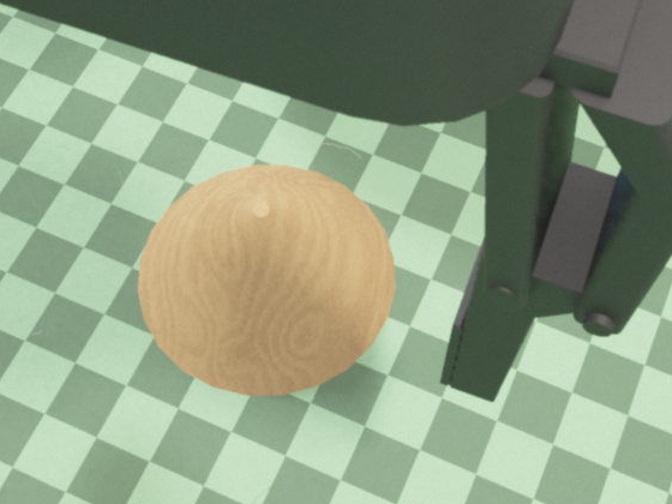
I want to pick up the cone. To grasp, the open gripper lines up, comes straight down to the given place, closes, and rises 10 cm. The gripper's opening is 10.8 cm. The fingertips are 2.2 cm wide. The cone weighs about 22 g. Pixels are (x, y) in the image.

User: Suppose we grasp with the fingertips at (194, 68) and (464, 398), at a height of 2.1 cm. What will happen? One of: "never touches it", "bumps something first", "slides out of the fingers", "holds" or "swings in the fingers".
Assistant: slides out of the fingers
